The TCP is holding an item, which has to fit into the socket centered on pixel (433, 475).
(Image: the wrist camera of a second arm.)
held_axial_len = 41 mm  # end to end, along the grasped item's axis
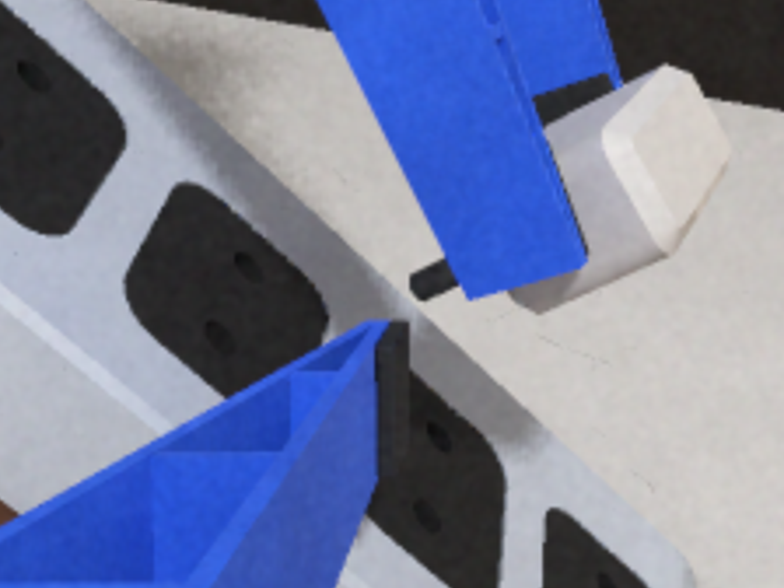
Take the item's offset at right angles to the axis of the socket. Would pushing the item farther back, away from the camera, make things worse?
No
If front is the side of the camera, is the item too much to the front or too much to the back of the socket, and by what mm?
Too much to the front, 3.2 mm.
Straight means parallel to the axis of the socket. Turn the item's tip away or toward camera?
toward
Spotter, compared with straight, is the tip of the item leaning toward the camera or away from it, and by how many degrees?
Away from the camera, 6°
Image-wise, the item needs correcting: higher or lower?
Lower
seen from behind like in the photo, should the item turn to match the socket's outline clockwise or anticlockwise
anticlockwise
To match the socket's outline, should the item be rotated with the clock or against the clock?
against
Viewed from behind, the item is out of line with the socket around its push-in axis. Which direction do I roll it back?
Counterclockwise
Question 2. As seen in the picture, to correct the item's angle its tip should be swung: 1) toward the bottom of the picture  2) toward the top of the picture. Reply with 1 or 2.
1
